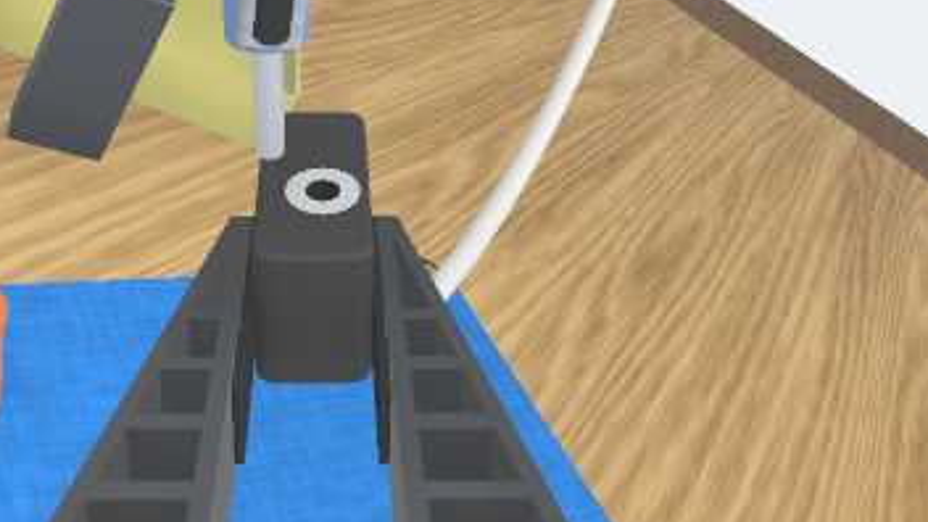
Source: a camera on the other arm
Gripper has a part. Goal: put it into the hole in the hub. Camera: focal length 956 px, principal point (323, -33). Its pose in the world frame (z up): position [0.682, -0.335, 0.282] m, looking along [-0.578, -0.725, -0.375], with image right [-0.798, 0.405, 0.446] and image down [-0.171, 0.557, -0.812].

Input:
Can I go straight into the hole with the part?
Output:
No. Move the part 6.9 mm right and 3.3 mm to the near side. Then guide it straight in.
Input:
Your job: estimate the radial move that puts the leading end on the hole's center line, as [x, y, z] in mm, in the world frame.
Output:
[-4.1, 5.6, 3.2]
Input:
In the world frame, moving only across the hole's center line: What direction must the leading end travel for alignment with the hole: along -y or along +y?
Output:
+y
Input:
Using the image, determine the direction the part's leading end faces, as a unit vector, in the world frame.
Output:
[-0.39, 0.22, -0.89]
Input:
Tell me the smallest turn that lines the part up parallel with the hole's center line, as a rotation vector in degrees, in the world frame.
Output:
[0, 0, 0]
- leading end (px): (270, 154)
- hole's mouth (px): (322, 190)
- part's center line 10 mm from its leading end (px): (268, 88)
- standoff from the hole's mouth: 3.6 mm
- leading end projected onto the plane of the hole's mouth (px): (271, 176)
